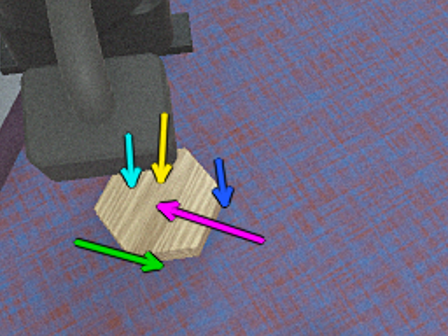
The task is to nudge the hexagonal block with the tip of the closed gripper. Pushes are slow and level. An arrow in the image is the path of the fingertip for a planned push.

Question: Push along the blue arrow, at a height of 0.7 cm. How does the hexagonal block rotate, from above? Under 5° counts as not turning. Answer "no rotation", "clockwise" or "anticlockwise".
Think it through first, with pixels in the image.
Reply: The push goes from (218, 160) to (224, 203).
In the image, it goes mostly down.
The center of mass is at (160, 205).
The push's line passes right of the center of mass.
Pushing down, right of the center of mass, turns it clockwise.
Answer: clockwise
